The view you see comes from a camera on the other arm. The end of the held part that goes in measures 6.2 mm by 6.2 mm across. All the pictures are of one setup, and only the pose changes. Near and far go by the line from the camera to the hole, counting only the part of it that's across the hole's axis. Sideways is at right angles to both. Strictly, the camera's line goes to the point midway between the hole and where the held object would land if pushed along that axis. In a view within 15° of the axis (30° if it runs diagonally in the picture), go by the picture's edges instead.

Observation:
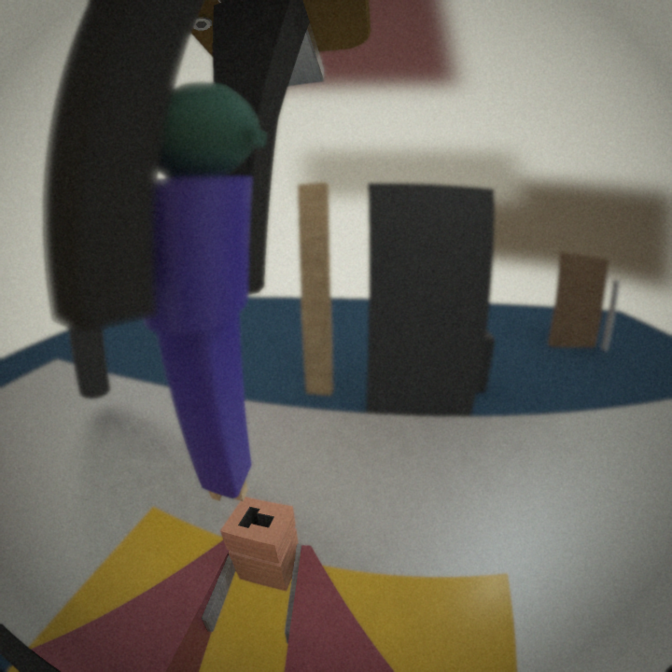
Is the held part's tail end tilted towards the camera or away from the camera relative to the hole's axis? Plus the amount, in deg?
19° towards

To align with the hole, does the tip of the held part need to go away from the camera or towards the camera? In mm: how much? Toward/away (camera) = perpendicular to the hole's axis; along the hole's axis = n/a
6 mm away

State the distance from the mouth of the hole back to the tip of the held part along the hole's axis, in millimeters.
16

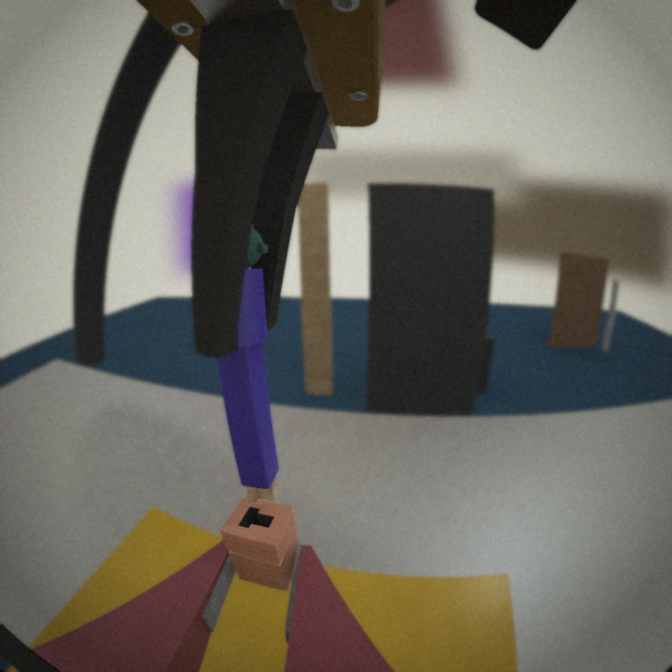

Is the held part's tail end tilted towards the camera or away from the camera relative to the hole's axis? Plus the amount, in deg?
1° away

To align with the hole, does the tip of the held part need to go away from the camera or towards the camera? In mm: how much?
5 mm towards

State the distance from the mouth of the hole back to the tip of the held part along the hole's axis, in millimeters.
3
